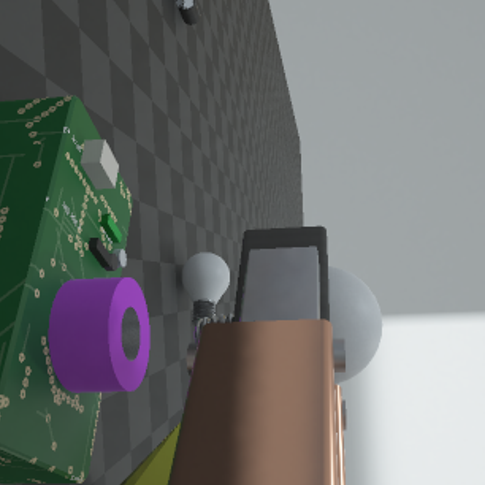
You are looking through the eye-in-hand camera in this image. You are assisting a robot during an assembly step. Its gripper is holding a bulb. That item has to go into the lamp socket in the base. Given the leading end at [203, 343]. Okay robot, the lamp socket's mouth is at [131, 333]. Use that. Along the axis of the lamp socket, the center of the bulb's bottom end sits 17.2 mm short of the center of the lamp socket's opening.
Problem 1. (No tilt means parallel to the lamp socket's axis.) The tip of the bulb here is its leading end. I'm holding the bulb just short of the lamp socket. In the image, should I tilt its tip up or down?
Up
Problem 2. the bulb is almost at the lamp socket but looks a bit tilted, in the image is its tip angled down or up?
its tip is angled down.
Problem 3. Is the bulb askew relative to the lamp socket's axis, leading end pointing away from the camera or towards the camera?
away
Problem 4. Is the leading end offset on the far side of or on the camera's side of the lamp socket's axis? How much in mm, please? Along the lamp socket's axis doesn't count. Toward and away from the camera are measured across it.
camera's side, 1.4 mm
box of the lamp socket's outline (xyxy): [120, 306, 140, 361]
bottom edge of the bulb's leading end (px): [206, 369]
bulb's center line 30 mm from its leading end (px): [334, 323]
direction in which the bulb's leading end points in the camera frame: [-0.97, 0.16, 0.18]
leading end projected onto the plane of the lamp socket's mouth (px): [129, 346]
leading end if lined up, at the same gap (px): [204, 331]
